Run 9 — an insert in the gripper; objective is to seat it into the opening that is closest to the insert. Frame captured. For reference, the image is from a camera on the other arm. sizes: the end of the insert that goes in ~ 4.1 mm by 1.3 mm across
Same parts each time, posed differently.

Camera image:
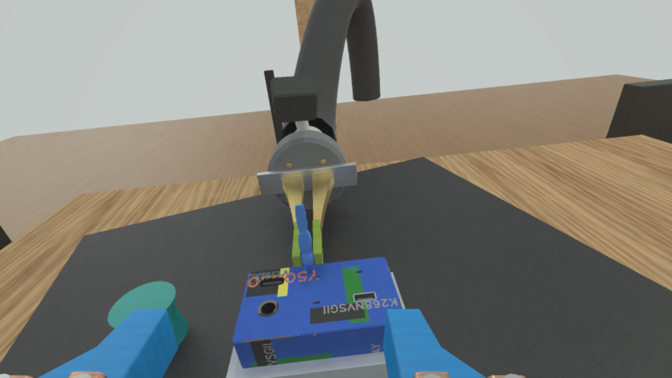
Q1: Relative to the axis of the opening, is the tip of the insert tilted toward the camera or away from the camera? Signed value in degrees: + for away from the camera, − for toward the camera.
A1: 0
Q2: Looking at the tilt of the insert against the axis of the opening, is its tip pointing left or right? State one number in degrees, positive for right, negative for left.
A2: 0
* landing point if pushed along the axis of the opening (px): x=310, y=273
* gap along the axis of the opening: 0 mm

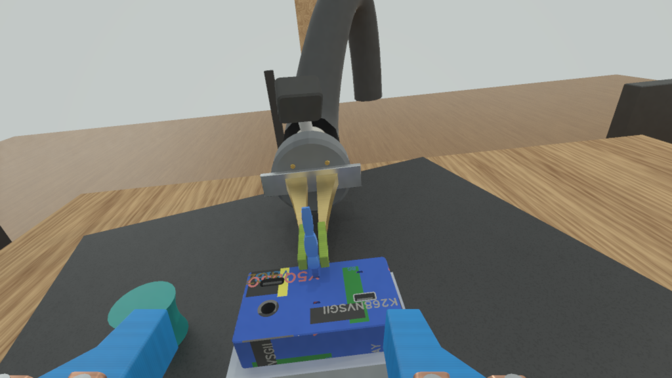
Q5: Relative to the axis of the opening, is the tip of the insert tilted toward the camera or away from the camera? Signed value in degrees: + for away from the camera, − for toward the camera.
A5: 0
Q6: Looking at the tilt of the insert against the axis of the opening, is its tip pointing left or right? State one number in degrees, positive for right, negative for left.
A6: 0
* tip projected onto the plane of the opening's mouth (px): x=315, y=276
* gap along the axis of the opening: 0 mm

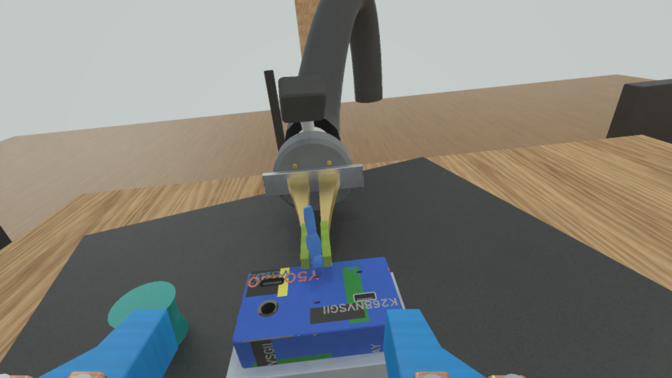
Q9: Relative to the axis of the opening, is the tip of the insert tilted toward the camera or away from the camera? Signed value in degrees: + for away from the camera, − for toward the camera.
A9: 0
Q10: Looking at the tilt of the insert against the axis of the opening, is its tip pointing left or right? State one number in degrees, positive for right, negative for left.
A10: 1
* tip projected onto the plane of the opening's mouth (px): x=319, y=276
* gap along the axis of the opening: 0 mm

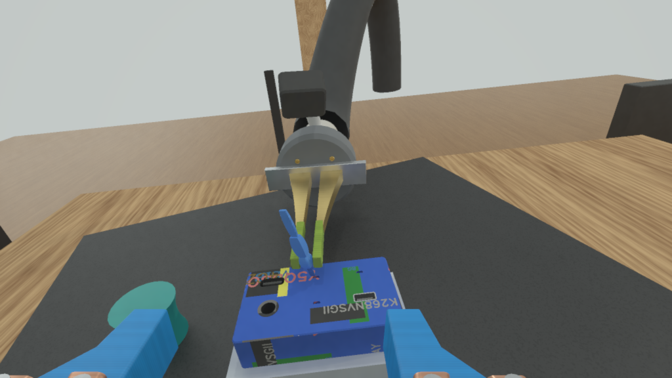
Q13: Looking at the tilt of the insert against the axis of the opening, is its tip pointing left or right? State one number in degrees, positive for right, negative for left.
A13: 13
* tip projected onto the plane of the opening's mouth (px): x=313, y=277
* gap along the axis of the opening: 2 mm
